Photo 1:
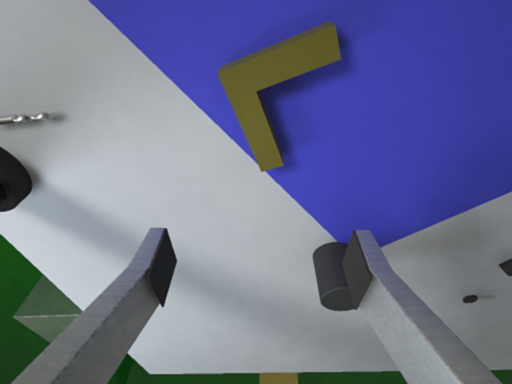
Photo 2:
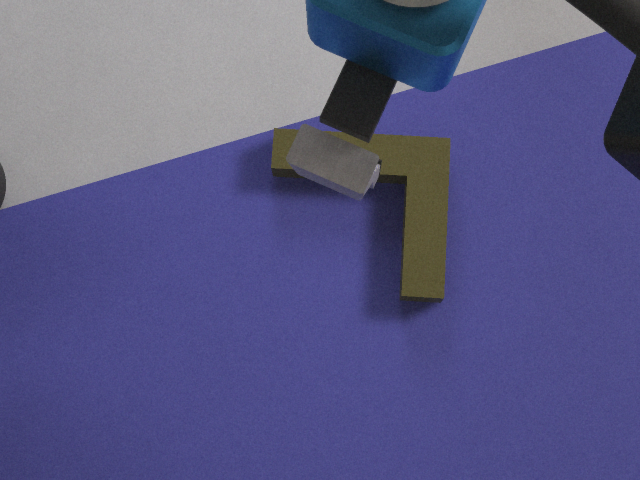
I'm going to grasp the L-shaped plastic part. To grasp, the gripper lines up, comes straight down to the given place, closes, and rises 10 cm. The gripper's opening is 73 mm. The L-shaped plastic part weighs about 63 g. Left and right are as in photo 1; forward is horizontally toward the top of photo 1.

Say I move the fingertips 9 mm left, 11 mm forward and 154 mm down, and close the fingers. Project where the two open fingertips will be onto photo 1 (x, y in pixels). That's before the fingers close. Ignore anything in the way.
(206, 90) and (293, 91)

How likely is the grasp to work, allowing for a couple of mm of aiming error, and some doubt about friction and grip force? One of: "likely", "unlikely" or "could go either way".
likely

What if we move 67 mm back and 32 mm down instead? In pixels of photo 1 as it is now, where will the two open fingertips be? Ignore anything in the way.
(204, 270) and (313, 271)

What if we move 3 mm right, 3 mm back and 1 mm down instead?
(182, 248) and (353, 250)

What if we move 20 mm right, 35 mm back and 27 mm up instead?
(218, 349) and (392, 352)

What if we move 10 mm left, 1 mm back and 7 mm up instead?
(144, 260) and (326, 263)

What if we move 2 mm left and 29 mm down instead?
(184, 199) and (329, 200)

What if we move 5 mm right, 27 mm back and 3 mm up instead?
(192, 287) and (346, 289)

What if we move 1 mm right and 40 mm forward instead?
(152, 167) and (378, 169)

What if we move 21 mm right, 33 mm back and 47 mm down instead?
(234, 219) and (350, 220)
